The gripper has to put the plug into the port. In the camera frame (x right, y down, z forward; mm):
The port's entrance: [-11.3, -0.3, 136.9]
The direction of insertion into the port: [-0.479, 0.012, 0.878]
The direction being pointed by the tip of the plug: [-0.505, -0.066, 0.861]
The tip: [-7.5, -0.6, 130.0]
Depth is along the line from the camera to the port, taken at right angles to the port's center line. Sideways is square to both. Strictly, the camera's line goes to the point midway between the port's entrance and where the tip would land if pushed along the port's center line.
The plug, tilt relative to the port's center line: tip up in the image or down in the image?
Up
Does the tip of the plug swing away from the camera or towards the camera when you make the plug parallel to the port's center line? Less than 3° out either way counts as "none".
none
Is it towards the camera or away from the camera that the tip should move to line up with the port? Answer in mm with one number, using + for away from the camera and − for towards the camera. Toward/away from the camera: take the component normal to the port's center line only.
0.0
